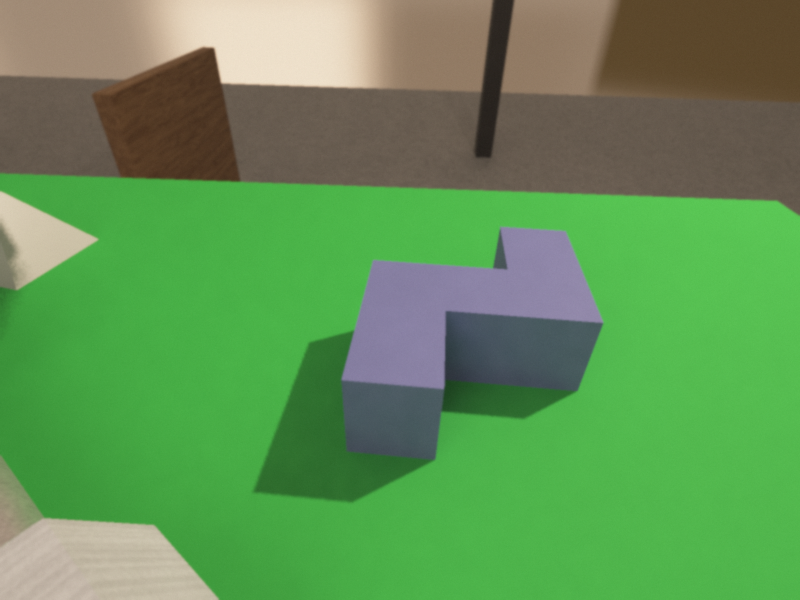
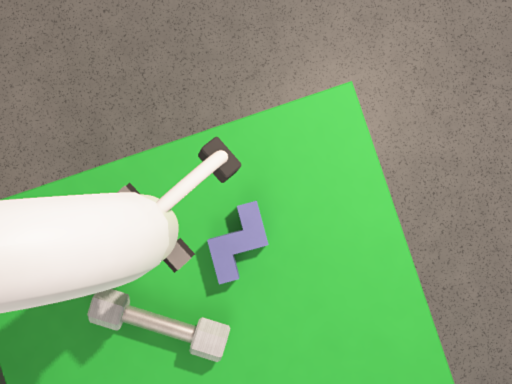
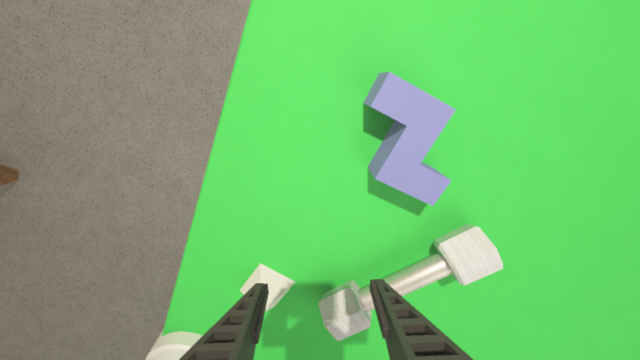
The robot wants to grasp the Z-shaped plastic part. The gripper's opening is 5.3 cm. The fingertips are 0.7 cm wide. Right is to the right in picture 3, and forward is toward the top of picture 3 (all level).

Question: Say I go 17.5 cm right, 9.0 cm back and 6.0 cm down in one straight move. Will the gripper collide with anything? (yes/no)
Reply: no
